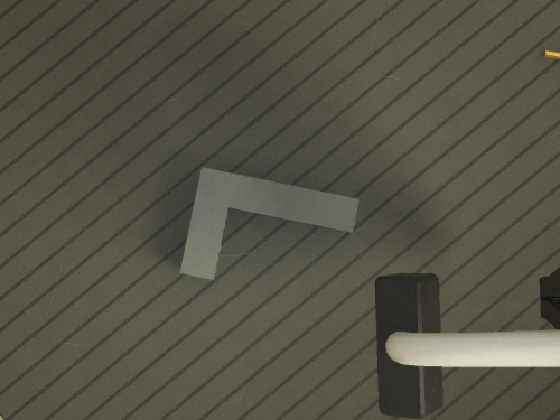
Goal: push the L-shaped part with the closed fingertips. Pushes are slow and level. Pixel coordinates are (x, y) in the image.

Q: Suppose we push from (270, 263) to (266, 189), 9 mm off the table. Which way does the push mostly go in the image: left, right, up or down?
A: up

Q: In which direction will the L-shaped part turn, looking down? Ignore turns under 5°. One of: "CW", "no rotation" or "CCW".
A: CCW
